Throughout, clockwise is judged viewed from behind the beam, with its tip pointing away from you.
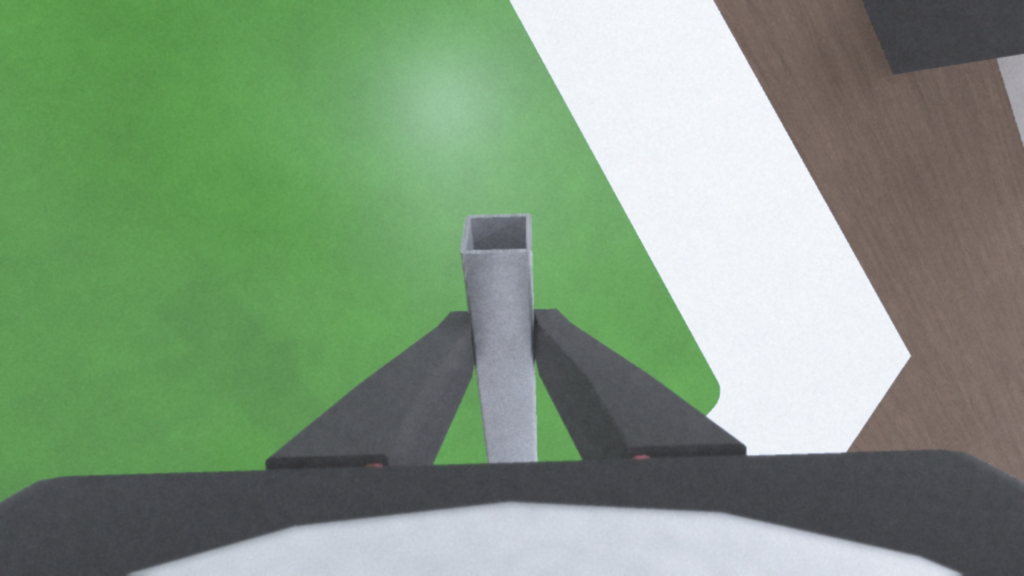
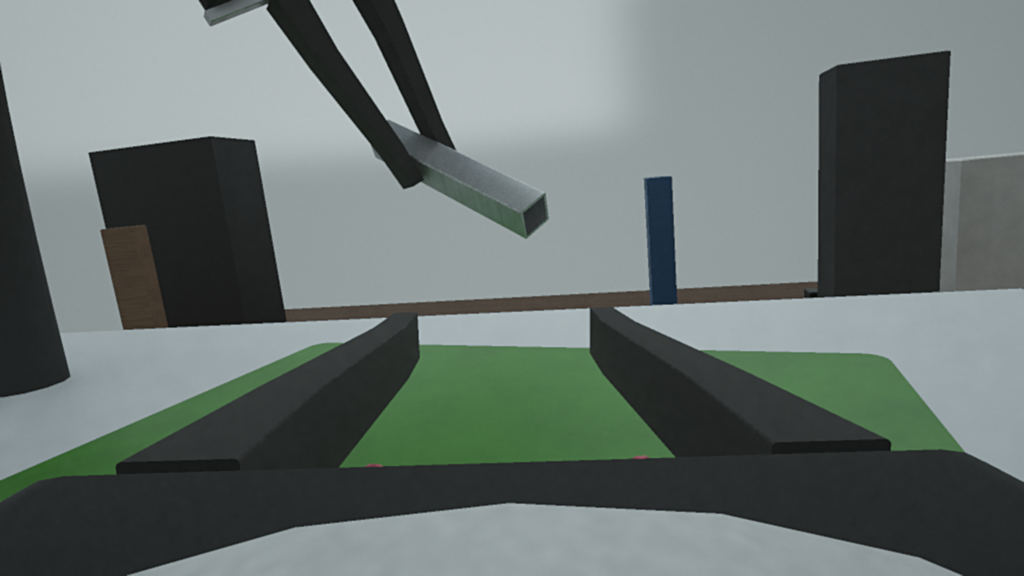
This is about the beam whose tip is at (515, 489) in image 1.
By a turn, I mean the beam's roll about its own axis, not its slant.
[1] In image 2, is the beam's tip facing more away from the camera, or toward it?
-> Toward

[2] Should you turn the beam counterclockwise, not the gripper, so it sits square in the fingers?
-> Yes
